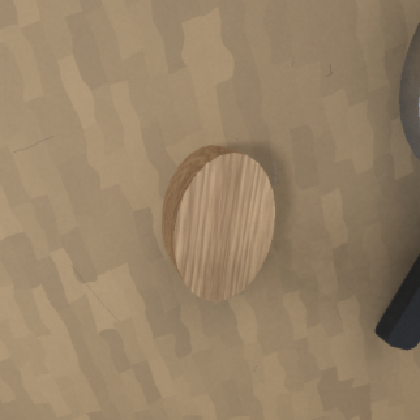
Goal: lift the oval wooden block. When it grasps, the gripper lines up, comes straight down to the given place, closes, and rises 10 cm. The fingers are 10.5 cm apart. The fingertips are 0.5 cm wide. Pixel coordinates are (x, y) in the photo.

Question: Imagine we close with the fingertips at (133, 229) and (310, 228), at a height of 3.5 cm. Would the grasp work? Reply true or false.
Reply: true
